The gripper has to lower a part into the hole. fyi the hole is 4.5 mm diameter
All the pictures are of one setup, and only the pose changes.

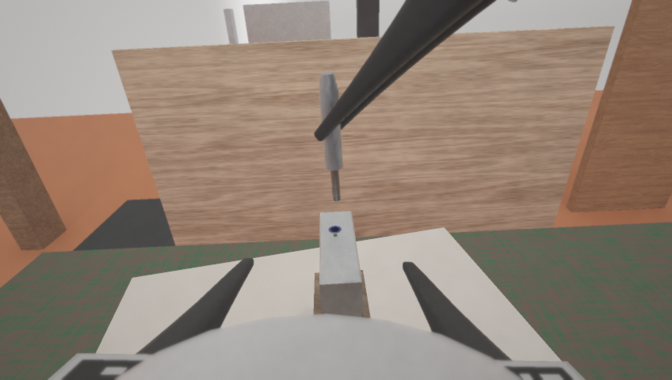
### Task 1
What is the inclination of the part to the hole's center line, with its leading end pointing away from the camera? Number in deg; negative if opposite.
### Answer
2

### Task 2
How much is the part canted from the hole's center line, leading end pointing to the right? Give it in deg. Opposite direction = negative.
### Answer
1

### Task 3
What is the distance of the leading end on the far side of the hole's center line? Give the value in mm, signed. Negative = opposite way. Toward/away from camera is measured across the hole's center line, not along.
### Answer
2.7
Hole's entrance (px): (335, 229)
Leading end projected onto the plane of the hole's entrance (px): (338, 226)
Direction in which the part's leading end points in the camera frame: [0.06, 0.87, 0.49]

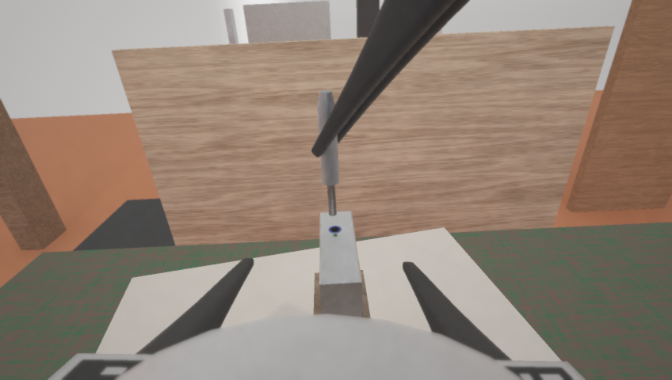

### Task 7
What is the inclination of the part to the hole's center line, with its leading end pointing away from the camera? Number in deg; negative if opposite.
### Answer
0

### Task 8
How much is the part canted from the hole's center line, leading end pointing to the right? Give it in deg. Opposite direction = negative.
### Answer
0

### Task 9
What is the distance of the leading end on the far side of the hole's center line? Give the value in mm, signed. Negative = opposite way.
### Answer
0.9
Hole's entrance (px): (335, 229)
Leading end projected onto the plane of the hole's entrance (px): (333, 228)
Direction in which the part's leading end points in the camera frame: [0.04, 0.88, 0.47]

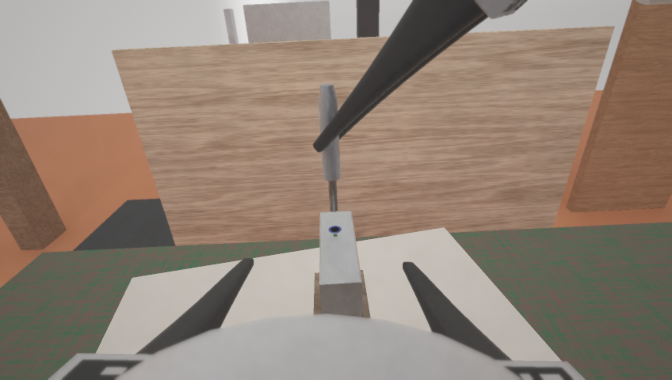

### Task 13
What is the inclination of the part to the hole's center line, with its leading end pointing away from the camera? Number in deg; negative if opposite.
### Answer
0

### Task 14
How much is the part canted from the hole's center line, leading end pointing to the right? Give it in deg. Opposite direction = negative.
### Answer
0

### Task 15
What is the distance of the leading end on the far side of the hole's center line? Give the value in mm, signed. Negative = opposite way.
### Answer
0.0
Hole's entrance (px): (335, 229)
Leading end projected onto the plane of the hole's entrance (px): (335, 229)
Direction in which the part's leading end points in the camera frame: [0.04, 0.88, 0.47]

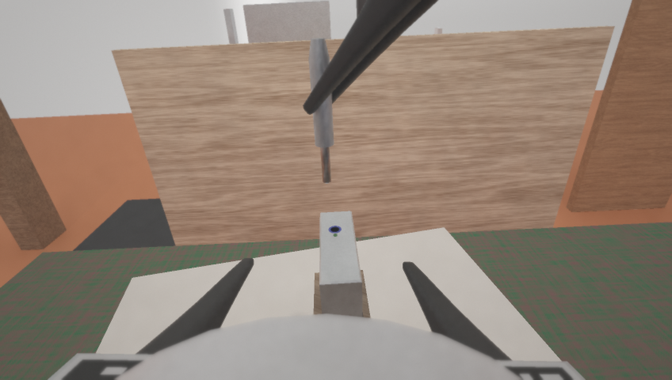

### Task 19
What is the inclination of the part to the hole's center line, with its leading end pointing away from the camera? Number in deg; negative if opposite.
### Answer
0

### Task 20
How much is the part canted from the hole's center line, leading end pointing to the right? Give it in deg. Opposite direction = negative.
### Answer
0

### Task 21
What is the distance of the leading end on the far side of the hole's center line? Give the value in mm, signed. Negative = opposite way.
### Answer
-3.1
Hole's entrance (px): (335, 229)
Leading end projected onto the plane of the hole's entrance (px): (330, 233)
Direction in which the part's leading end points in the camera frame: [0.04, 0.88, 0.47]

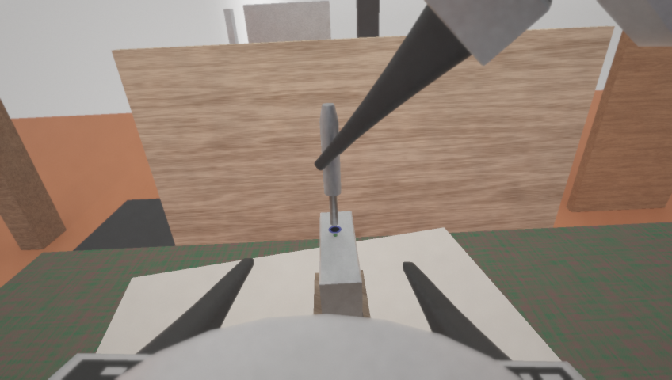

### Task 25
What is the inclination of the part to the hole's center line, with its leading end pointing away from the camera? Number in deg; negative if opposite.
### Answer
0

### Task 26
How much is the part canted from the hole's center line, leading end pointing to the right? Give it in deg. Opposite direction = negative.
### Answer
0

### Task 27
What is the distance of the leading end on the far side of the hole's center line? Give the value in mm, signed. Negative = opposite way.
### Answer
0.1
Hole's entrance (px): (335, 229)
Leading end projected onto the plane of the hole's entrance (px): (334, 229)
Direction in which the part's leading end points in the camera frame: [0.04, 0.88, 0.47]

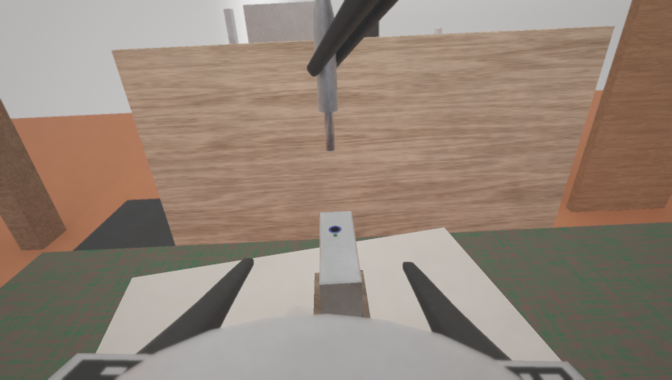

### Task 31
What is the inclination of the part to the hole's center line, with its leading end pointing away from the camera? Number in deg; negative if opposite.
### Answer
0

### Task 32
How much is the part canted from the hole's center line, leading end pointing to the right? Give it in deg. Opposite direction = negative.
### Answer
0

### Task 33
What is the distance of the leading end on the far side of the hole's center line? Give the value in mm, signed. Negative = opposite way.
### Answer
0.0
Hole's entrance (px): (335, 229)
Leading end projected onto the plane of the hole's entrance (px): (334, 229)
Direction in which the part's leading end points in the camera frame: [0.04, 0.89, 0.46]

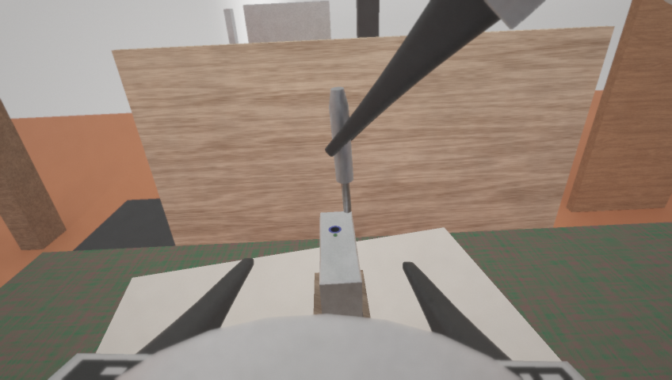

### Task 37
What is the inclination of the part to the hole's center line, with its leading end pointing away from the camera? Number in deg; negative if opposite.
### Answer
3

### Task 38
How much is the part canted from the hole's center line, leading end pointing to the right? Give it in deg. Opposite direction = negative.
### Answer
3

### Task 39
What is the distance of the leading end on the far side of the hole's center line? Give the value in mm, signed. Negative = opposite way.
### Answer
0.4
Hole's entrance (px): (335, 229)
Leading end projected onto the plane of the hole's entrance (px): (348, 228)
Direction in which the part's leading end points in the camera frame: [0.09, 0.85, 0.51]
